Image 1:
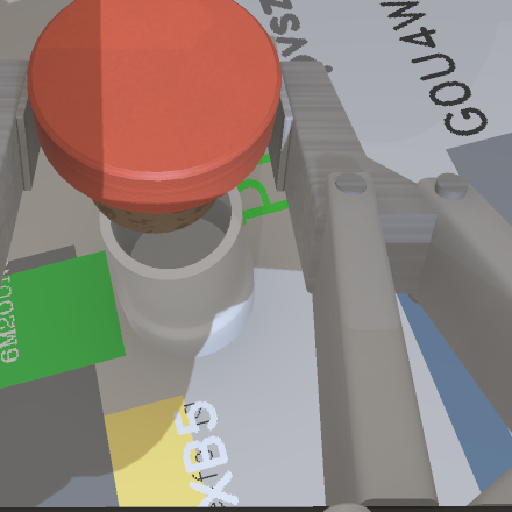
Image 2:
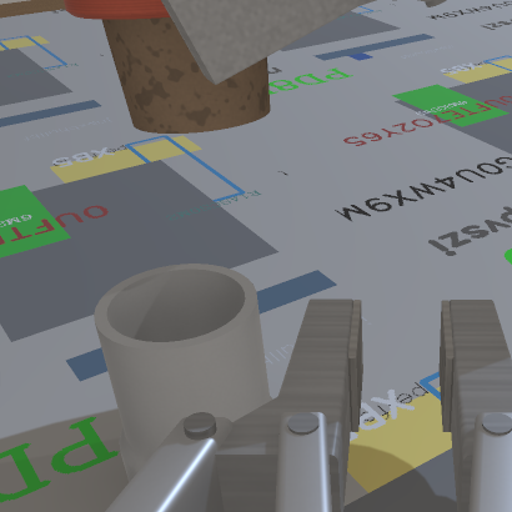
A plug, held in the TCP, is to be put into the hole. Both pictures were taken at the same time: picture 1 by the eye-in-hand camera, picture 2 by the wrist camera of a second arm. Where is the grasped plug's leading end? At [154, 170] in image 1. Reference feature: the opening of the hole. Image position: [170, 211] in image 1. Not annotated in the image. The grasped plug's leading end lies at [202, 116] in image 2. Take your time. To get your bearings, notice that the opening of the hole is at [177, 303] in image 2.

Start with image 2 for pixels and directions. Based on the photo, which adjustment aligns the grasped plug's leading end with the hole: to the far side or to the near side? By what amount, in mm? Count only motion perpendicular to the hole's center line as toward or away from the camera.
near side, 2.9 mm
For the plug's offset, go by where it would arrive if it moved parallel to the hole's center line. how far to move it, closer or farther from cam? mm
closer, 2.9 mm
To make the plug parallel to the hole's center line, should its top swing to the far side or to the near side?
near side
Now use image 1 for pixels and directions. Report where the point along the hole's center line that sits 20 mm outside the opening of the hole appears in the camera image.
[162, 175]
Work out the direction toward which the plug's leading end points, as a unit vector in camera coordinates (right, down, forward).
[-0.01, 0.59, 0.81]
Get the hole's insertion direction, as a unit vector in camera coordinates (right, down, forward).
[0.11, 0.58, 0.81]
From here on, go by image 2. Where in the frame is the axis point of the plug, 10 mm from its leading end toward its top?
[194, 69]
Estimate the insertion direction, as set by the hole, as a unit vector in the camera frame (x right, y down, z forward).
[0.00, 0.82, 0.58]
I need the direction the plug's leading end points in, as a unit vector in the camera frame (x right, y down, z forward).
[0.05, 0.87, 0.48]
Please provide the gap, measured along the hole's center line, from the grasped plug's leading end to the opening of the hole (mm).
45.1 mm
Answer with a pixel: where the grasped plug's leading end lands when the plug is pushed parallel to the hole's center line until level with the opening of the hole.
[228, 289]
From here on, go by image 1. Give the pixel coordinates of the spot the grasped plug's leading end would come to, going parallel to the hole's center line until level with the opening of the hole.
[174, 256]
